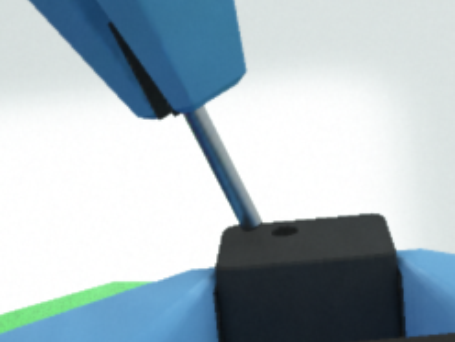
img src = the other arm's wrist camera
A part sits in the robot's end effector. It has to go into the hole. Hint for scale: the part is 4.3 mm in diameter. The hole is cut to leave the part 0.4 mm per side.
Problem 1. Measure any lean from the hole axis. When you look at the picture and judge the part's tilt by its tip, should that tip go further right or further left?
The tip should go further left.
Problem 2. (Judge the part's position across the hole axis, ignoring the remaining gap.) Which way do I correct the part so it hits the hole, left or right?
right
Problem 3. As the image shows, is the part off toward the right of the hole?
No
